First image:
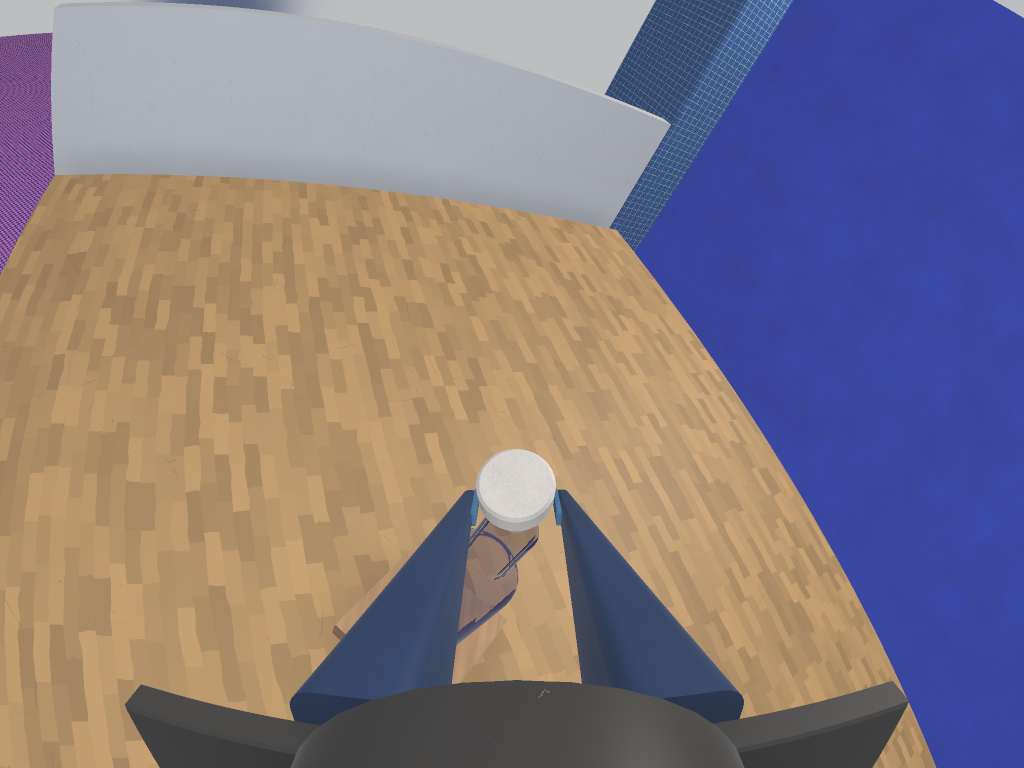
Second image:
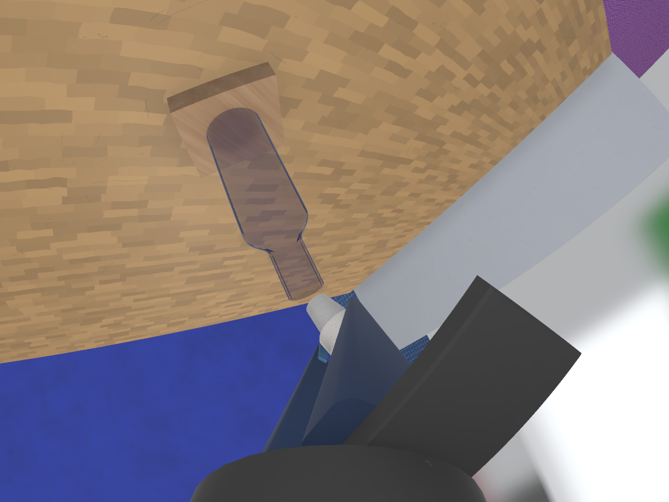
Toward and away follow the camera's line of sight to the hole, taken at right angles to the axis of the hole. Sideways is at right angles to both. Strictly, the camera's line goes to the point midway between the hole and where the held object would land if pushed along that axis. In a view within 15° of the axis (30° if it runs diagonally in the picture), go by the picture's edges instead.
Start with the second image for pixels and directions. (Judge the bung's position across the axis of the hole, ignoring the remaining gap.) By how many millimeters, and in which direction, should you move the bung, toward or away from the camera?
2 mm away from the camera
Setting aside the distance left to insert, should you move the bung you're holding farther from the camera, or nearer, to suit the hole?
Farther
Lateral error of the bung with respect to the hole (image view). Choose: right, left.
Right
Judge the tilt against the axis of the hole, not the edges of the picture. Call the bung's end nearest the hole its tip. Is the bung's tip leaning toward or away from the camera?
It's leaning away from the camera.
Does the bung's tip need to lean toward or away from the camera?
It needs to lean toward the camera.
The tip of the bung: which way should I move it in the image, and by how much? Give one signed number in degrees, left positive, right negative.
-14°
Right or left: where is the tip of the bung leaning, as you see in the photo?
left
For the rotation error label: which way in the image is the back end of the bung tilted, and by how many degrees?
Right, 14°
